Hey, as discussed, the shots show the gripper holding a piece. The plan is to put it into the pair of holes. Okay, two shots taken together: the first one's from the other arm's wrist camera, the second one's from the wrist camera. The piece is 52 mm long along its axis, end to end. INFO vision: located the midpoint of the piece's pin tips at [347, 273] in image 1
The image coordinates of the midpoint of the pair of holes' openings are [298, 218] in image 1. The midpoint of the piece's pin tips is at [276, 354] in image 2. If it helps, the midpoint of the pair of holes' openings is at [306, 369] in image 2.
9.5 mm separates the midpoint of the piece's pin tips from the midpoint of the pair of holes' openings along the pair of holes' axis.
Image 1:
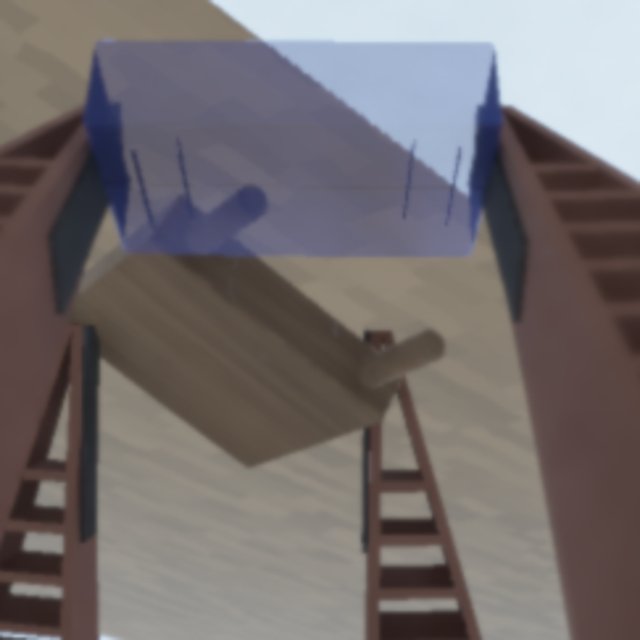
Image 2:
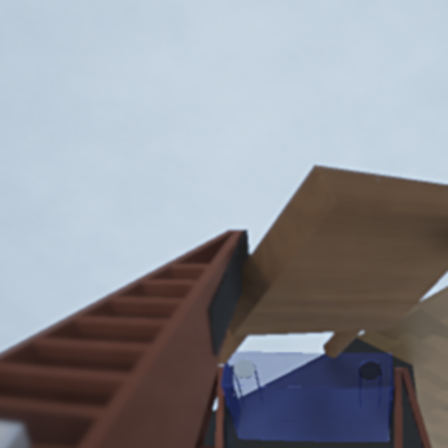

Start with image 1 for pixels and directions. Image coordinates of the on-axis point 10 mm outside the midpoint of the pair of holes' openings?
[299, 257]
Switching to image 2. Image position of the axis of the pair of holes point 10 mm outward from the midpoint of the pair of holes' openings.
[304, 344]
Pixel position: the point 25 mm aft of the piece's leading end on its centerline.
[335, 288]
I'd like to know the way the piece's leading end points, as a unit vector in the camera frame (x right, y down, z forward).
[-0.51, 0.69, 0.52]
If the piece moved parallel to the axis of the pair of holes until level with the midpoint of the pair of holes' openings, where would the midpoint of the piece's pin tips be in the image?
[280, 377]
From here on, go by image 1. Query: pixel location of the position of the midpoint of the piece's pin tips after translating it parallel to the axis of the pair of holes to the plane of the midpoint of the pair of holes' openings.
[349, 237]
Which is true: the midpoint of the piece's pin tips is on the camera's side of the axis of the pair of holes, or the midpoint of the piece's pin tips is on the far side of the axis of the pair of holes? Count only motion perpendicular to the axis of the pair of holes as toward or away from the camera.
Camera's side
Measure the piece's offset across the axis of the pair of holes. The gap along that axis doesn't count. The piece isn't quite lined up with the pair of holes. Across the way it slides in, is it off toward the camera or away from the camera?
toward
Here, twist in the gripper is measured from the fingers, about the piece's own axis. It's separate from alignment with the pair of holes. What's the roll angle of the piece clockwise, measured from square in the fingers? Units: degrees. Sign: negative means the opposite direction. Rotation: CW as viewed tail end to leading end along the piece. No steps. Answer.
-27.1
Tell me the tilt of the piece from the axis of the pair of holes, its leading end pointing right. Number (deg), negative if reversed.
32.3
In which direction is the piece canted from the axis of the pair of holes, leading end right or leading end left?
Right
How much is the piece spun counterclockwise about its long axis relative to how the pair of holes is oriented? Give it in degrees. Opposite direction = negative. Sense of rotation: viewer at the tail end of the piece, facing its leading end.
26.0
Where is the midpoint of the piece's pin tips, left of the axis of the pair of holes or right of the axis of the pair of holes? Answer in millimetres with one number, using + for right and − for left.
5.8
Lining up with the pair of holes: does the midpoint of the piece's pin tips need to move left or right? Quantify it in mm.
5.8 mm left
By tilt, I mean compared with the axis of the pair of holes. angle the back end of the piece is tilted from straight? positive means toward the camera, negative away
-3.9°
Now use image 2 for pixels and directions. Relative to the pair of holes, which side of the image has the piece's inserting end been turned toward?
Left
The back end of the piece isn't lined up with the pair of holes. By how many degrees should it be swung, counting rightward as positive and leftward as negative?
-32.4°
